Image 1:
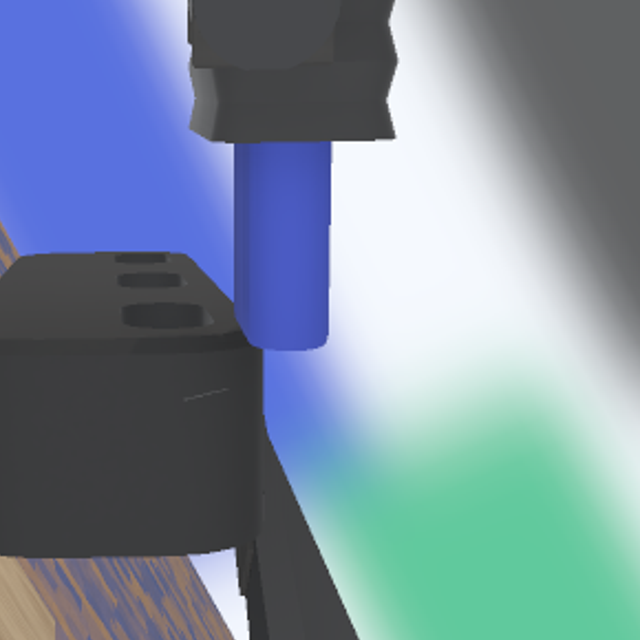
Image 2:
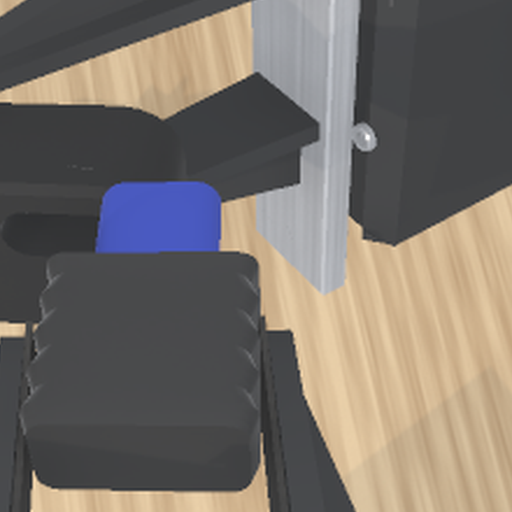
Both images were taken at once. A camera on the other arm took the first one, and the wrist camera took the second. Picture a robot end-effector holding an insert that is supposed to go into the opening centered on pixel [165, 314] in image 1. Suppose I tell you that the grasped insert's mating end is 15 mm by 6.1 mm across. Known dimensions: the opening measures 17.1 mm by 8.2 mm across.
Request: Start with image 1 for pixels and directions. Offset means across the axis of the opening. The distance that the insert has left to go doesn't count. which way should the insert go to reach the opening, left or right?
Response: left
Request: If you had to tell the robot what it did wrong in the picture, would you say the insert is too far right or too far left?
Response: I'd say it's too far right.
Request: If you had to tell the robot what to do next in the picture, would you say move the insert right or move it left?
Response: I'd say move it left.
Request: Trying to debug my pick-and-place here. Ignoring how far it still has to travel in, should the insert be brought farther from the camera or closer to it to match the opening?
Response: Farther
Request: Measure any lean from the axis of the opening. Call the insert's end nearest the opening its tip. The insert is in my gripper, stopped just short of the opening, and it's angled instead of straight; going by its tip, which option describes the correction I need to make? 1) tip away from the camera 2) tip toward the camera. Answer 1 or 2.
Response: 2
